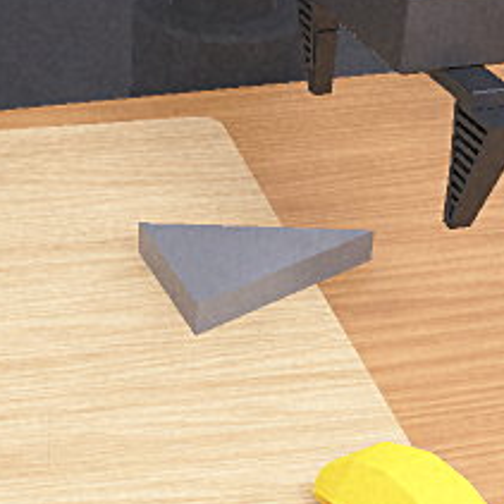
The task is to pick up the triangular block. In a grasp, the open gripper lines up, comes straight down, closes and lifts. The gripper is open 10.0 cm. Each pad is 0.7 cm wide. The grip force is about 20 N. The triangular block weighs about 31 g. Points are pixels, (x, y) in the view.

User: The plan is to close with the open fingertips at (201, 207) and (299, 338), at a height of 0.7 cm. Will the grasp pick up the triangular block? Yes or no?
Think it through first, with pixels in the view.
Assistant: Way in: clear.
The fingers overlap it by 0.6 cm from their tips.
Width at the pads: 4.2 cm
Once gripped, the pads press on it about 20° from head-on.
Weight: about 31 g
Center of mass: (236, 266), 0.3 cm horizontally from the middle of where it's gripped
The pads can hold that.
Answer: Yes
